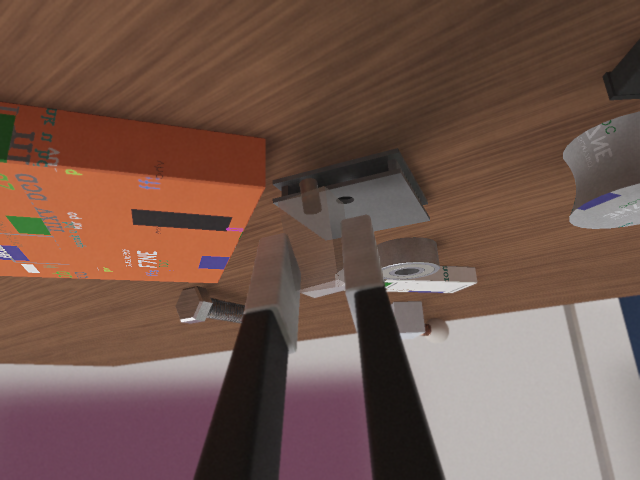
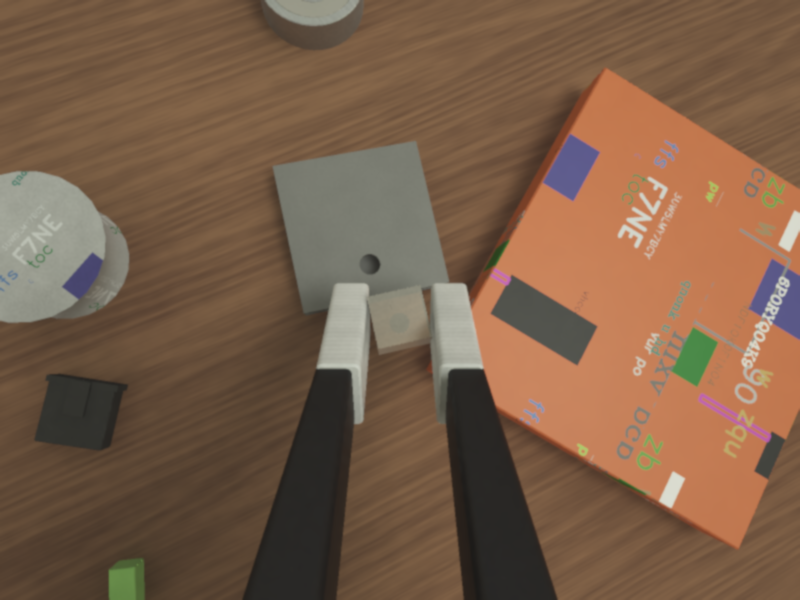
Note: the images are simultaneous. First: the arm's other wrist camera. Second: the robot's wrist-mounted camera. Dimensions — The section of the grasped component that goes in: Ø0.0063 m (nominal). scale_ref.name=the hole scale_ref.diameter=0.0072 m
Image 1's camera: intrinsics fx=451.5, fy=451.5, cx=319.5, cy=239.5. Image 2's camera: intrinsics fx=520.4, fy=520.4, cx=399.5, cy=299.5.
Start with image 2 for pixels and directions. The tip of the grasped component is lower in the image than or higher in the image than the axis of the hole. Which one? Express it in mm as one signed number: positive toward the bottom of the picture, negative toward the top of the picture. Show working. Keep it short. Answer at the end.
Tip at (399, 324), hole at (369, 264)
Gap along the axis ≈ 0.8 mm
Pushed straight in, it lands at (399, 324)
Its miss has a component of 60.1 px toward the bottom of the picture
Scale that way ≈ 2.91 px/mm
Offset = 60.1 / 2.91 = 20.7 mm
Answer: +20.7
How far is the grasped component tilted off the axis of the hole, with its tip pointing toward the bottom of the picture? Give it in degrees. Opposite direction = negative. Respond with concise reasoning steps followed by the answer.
Tip at (399, 324)
30 mm back along its center line: (399, 318)
If it were straight, that would be at (411, 318)
The difference has a component of 0.8 px toward the bottom of the picture
At about 3.54 px/mm, that's 0.8 / 3.54 = 0.2 mm
Its back end leans asin(0.2 / 30) = 0° that way
Answer: 0
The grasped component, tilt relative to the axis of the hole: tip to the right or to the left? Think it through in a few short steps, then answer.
Tip at (399, 324)
30 mm back along its center line: (399, 318)
If it were straight, that would be at (411, 318)
The difference has a component of 11.8 px to the left
At about 3.53 px/mm, that's 11.8 / 3.53 = 3.3 mm
Its back end leans asin(3.3 / 30) = 6° that way, so its tip points to the right
Answer: right
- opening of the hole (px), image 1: (345, 200)
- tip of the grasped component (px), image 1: (308, 182)
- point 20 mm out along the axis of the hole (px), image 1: (348, 248)
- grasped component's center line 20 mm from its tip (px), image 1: (316, 234)
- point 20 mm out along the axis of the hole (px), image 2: (373, 252)
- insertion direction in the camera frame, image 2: [-0.11, 0.11, 0.99]
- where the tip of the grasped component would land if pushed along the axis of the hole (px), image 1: (308, 180)
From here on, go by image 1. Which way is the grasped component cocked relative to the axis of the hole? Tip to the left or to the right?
left
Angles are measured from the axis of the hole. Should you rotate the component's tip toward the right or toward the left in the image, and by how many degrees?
Toward the right, 6°
